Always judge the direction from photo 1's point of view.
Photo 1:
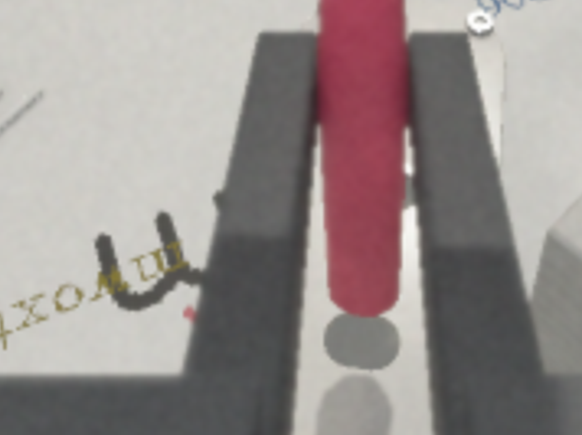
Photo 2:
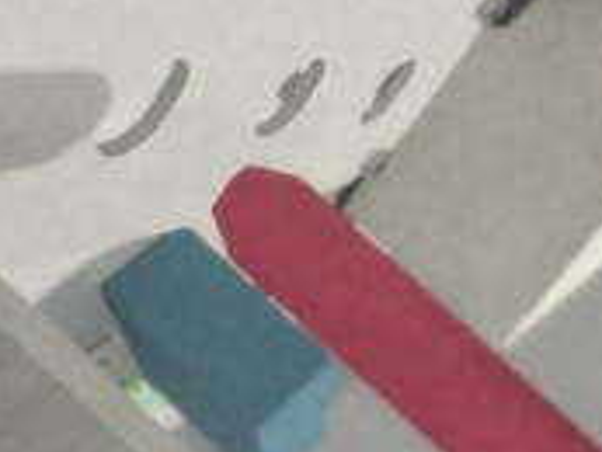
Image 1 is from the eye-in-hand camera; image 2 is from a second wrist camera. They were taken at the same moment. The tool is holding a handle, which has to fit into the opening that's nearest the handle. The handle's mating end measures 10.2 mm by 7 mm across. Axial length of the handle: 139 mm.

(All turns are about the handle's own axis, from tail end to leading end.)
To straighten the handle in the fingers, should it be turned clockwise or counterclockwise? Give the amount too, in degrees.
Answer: counterclockwise, 5°

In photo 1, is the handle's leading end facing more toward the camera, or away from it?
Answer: away

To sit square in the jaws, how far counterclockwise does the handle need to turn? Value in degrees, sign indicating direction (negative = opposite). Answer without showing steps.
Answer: 5
